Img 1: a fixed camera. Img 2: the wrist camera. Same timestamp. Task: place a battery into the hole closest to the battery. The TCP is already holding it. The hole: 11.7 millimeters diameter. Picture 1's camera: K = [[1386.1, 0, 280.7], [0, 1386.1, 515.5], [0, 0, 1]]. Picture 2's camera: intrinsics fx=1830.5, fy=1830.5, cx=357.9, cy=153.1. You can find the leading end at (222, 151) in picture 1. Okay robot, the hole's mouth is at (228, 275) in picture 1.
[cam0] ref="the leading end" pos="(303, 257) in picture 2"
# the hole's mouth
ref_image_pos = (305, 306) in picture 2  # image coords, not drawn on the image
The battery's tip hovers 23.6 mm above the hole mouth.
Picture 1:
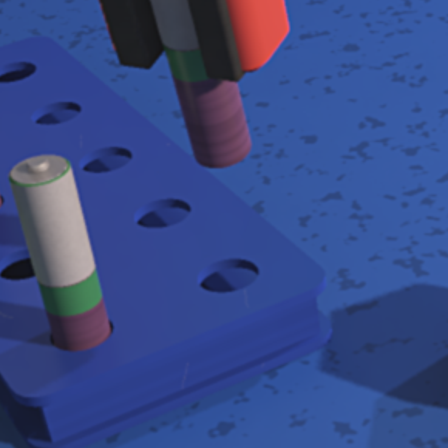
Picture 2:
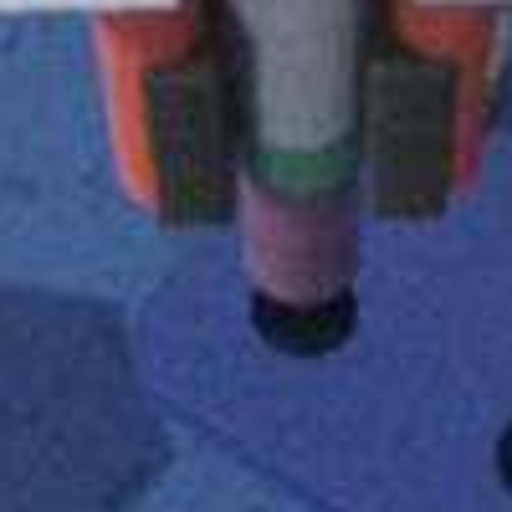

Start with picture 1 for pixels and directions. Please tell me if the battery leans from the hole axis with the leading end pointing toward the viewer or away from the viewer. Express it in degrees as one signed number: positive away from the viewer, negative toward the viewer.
10.1
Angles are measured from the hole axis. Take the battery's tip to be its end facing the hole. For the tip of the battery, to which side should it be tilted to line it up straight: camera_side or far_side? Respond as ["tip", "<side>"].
["tip", "camera_side"]
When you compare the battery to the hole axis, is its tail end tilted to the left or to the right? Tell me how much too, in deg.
4.3° left
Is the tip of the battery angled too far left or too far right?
Too far right
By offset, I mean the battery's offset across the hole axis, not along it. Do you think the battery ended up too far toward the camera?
No
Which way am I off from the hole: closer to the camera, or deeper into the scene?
Deeper into the scene.
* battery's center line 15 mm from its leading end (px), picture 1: (204, 79)
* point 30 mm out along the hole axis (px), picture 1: (202, 127)
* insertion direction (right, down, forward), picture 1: [0.12, 0.74, 0.66]
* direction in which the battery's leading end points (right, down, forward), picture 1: [0.17, 0.60, 0.78]
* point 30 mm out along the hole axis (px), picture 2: (313, 191)
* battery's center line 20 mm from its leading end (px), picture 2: (300, 129)
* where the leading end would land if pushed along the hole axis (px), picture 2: (298, 341)
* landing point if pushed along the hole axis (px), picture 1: (241, 265)
